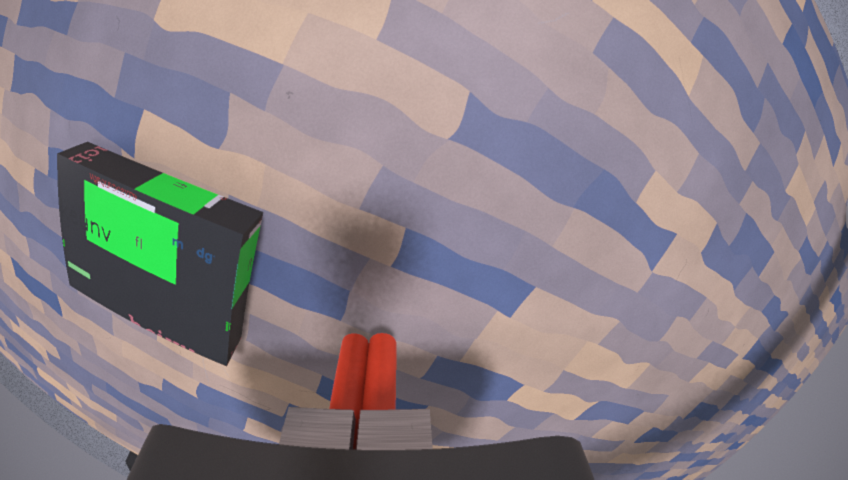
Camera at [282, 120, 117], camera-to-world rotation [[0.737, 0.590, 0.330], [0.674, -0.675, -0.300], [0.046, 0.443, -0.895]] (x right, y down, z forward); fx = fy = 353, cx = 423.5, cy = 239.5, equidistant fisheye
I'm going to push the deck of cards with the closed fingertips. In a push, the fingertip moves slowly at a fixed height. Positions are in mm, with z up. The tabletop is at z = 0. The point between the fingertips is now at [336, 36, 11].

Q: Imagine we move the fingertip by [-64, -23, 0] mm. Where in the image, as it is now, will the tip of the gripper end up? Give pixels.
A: [213, 287]

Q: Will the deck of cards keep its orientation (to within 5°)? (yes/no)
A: yes
